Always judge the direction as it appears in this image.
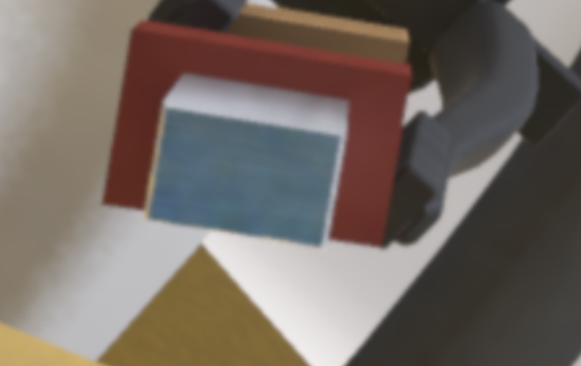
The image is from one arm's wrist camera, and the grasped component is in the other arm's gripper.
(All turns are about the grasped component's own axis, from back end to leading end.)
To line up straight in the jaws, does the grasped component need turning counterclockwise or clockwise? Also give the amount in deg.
clockwise, 32 degrees
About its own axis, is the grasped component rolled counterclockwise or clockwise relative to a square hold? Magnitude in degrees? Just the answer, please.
counterclockwise, 32 degrees
